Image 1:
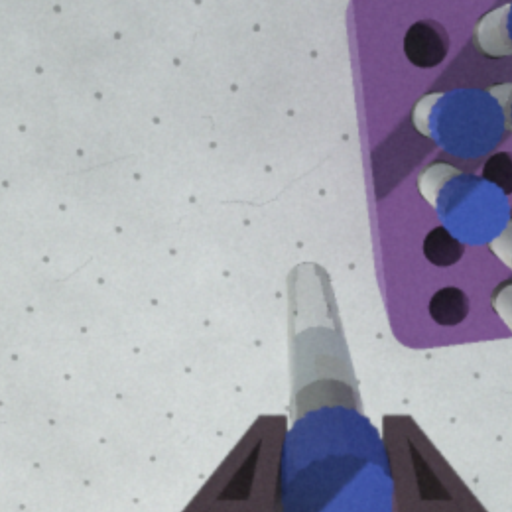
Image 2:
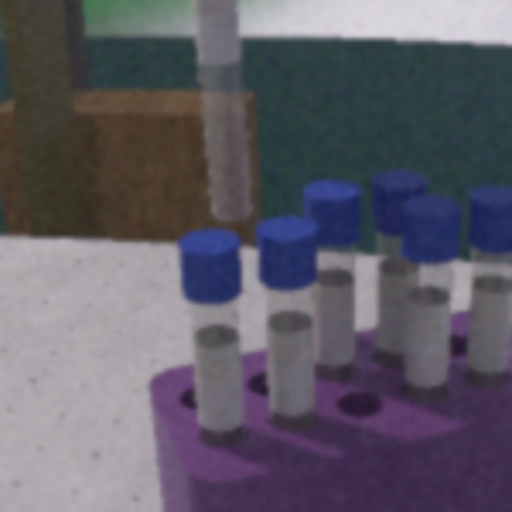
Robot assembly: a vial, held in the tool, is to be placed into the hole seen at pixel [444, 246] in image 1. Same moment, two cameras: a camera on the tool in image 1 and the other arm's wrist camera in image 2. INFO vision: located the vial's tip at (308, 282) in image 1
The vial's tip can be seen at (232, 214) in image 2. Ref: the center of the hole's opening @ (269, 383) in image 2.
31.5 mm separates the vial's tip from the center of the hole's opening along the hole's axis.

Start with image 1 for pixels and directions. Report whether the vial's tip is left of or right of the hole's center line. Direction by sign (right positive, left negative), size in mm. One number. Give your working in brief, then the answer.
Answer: Leading end at (308, 282), hole at (444, 246)
Gap along the axis ≈ 31.5 mm
Pushed straight in, it lands at (310, 253)
Its miss has a component of 134.0 px left
Scale that way ≈ 3.64 px/mm
Offset = 134.0 / 3.64 = 36.8 mm
So: -36.8
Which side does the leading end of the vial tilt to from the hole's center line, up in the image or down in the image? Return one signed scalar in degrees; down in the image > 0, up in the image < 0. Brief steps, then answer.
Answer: Leading end at (308, 282)
50 mm back along its center line: (320, 369)
If it were straight, that would be at (303, 361)
The difference has a component of 7.9 px down in the image
At about 5.62 px/mm, that's 7.9 / 5.62 = 1.4 mm
Its back end leans asin(1.4 / 50) = 2° that way, so its leading end points up in the image
So: -2
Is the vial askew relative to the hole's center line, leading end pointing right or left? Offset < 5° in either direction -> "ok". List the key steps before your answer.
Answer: Leading end at (308, 282)
50 mm back along its center line: (320, 369)
If it were straight, that would be at (303, 361)
The difference has a component of 17.1 px right
At about 6.04 px/mm, that's 17.1 / 6.04 = 2.8 mm
Its back end leans asin(2.8 / 50) = 3° that way, so its leading end points left
So: ok
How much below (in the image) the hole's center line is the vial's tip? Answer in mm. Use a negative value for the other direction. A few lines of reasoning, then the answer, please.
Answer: Leading end at (308, 282), hole at (444, 246)
Gap along the axis ≈ 31.5 mm
Pushed straight in, it lands at (310, 253)
Its miss has a component of 6.3 px down in the image
Scale that way ≈ 3.57 px/mm
Offset = 6.3 / 3.57 = 1.8 mm
So: 1.8
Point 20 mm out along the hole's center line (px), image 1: (457, 263)
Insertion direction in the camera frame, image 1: [-0.02, -0.30, 0.95]
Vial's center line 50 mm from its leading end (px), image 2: (217, 36)
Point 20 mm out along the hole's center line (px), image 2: (266, 313)
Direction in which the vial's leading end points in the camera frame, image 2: [0.07, 0.81, 0.58]
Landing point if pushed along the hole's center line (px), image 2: (238, 318)
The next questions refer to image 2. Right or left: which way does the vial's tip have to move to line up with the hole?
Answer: Right
